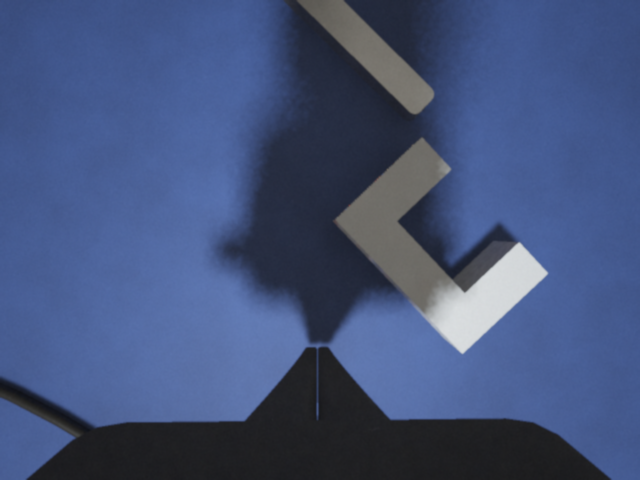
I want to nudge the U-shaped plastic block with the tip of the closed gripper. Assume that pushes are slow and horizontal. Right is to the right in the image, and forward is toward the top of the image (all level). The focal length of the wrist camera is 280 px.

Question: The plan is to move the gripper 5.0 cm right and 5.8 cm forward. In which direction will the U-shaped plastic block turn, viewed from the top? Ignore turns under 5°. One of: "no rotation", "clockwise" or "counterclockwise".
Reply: clockwise

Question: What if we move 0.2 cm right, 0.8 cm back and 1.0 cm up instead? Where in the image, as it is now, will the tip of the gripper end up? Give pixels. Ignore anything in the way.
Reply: (321, 383)
